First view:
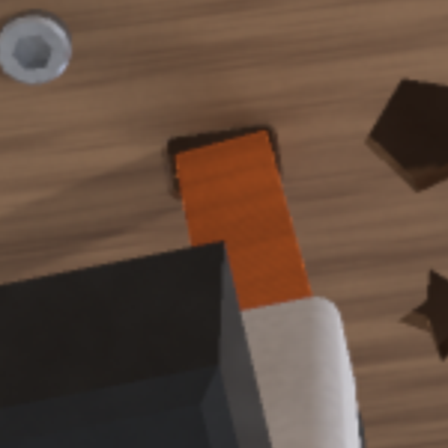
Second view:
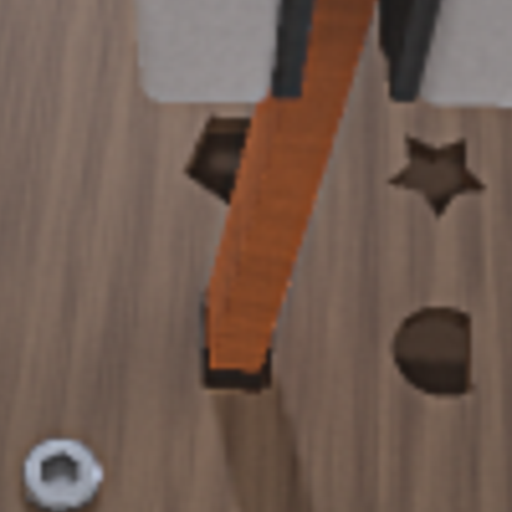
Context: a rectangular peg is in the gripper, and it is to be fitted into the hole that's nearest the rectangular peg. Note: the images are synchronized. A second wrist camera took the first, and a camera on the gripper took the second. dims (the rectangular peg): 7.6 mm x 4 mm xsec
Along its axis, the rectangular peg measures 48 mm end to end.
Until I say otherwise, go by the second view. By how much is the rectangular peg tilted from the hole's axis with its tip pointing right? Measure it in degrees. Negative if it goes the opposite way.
-5
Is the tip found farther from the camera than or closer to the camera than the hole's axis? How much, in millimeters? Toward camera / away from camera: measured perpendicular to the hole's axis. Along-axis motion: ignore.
Farther, 0.3 mm
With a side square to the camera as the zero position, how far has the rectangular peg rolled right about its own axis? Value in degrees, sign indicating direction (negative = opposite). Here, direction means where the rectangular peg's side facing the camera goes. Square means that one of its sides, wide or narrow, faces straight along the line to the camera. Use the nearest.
+15
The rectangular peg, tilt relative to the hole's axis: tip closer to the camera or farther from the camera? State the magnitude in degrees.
Closer, 8°
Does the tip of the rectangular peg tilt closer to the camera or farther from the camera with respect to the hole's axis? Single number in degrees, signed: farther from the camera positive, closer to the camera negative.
-8
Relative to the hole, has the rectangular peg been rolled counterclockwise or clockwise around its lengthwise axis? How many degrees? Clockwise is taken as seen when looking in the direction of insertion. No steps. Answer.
Counterclockwise, 4°
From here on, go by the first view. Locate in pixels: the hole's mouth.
(222, 161)
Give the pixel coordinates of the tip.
(225, 163)
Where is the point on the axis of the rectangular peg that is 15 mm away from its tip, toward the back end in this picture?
(252, 279)
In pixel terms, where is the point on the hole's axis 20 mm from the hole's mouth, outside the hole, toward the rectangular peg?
(215, 303)
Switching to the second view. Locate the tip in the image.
(233, 329)
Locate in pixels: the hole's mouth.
(235, 338)
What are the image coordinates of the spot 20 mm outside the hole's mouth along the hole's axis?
(256, 198)
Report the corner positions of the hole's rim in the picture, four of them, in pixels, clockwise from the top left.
(207, 289), (269, 293), (265, 389), (201, 384)
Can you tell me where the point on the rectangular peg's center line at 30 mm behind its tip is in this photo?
(312, 55)
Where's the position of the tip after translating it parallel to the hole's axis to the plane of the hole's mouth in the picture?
(232, 334)
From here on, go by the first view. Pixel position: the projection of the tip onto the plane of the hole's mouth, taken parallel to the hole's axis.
(225, 158)
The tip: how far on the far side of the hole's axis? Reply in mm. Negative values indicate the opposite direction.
-0.3
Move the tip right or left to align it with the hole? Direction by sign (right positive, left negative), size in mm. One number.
-0.3
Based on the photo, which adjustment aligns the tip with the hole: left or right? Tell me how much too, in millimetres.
Left, 0.3 mm
